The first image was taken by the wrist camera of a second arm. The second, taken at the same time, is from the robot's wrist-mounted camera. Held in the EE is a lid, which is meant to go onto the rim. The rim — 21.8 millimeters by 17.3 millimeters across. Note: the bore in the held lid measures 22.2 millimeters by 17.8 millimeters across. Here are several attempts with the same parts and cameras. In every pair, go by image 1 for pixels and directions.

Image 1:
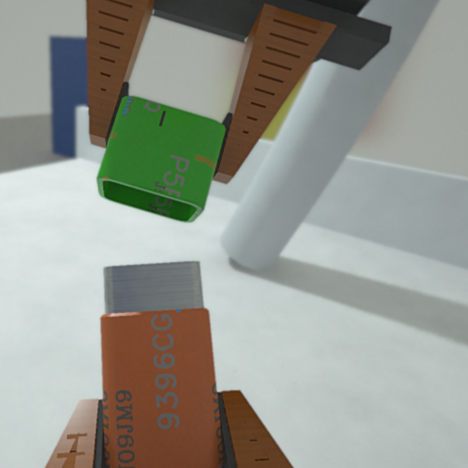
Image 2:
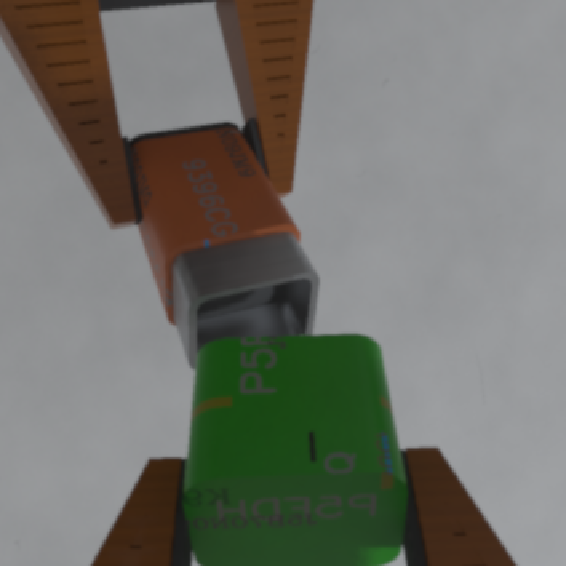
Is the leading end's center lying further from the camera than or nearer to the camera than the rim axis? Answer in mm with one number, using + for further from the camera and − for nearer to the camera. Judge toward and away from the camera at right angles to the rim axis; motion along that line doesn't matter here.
-3.4
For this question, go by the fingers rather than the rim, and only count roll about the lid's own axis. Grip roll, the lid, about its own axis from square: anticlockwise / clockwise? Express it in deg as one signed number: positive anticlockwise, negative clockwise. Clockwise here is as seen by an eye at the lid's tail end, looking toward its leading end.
0
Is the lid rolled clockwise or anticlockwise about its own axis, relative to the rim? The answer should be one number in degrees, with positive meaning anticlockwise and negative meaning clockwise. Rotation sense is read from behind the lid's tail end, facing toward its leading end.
6
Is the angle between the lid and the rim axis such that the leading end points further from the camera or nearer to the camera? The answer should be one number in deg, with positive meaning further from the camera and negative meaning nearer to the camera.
1
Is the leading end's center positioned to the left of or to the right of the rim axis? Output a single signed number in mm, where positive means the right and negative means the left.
0.1
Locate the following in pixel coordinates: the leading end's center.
[147, 202]
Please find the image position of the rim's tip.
[151, 268]
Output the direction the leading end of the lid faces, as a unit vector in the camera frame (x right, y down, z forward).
[-0.27, 0.94, -0.21]

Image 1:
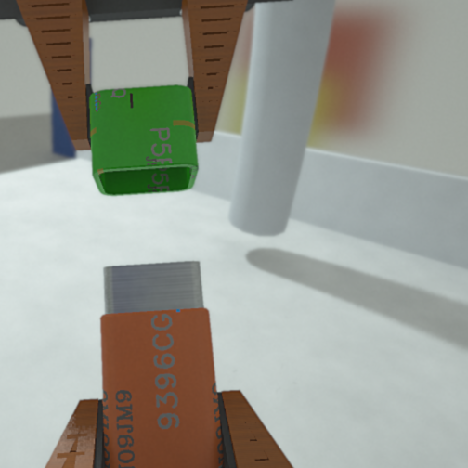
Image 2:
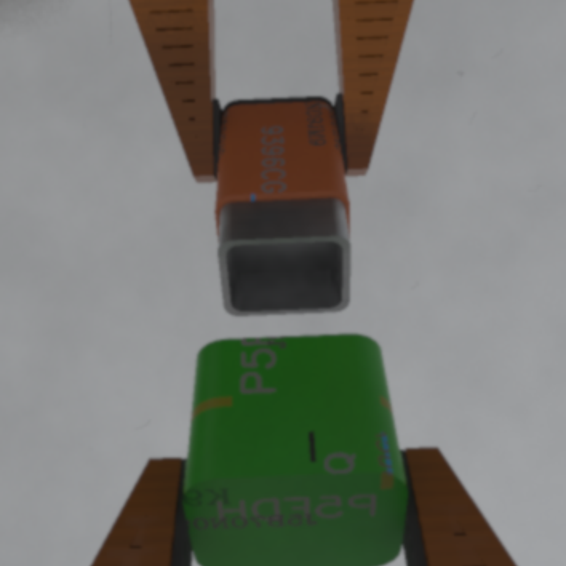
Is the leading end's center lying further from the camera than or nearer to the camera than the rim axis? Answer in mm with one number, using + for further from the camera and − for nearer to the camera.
0.0
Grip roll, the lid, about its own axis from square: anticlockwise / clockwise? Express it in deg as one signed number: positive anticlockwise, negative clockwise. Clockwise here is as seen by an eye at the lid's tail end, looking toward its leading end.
0
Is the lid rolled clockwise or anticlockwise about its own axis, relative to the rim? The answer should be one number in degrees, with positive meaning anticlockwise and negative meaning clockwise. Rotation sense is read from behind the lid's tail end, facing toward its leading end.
0
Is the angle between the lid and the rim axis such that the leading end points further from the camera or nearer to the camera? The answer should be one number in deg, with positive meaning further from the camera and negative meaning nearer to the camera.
0
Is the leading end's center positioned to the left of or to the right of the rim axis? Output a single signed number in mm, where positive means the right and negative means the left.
0.0
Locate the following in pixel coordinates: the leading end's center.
[146, 181]
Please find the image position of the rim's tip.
[151, 268]
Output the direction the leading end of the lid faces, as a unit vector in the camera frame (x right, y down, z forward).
[0.06, 0.97, -0.24]

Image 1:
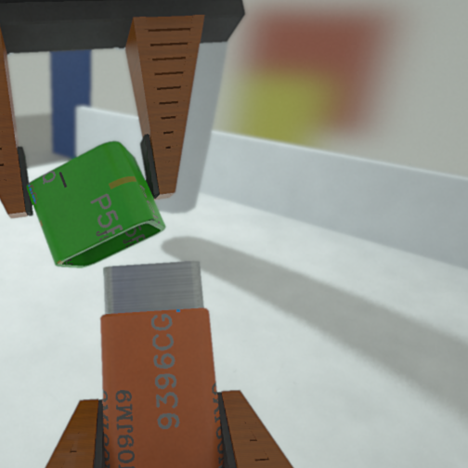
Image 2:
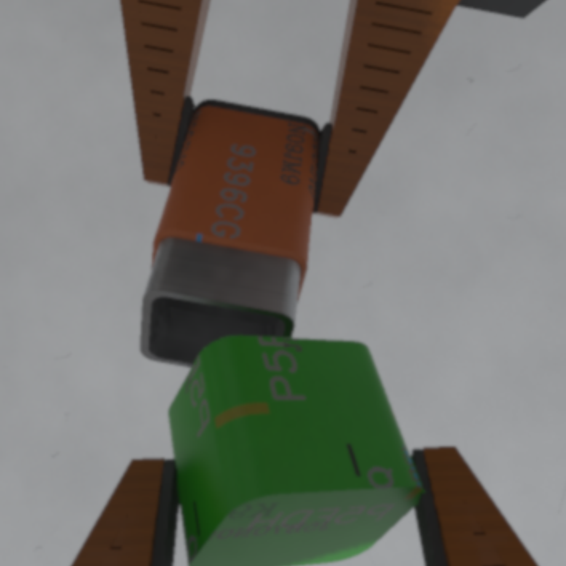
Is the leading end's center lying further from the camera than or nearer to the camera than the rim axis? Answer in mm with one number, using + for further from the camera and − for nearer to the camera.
-0.2
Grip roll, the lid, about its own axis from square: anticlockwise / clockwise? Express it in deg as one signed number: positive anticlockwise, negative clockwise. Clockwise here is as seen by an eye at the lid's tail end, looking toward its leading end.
-26
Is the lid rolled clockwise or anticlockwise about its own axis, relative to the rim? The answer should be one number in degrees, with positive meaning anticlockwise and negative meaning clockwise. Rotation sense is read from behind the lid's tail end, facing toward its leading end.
-14
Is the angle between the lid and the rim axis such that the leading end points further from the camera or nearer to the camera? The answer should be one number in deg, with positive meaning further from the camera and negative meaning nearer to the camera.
-1
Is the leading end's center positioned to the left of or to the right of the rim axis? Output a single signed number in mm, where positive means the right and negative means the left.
-8.7
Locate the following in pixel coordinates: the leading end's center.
[113, 246]
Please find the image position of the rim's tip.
[151, 268]
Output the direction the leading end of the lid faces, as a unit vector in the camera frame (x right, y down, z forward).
[0.39, 0.89, -0.23]

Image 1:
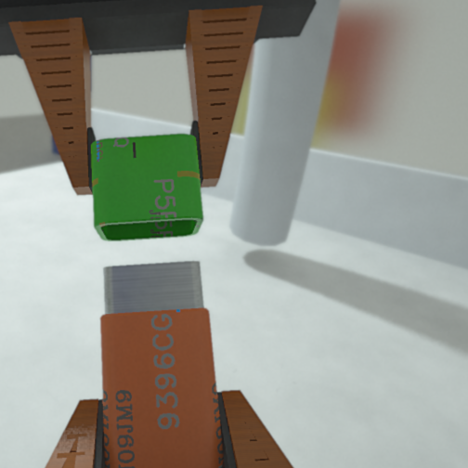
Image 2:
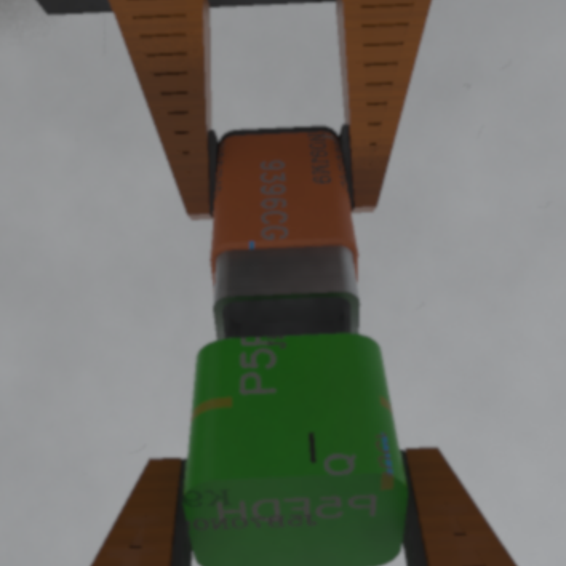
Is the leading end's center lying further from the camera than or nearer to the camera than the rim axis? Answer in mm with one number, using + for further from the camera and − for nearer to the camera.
0.1
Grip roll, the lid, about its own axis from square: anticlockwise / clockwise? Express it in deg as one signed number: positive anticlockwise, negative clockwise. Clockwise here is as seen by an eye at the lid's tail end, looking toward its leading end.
0
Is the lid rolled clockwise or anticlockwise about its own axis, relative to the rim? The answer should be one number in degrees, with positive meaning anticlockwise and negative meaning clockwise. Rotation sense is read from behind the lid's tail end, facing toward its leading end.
0
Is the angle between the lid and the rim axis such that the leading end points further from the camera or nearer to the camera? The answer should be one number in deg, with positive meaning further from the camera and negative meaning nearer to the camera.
0
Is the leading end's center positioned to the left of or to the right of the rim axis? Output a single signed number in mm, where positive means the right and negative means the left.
0.0
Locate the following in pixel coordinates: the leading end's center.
[149, 230]
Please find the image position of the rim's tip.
[151, 268]
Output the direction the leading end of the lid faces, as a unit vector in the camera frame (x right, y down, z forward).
[0.06, 0.97, -0.25]
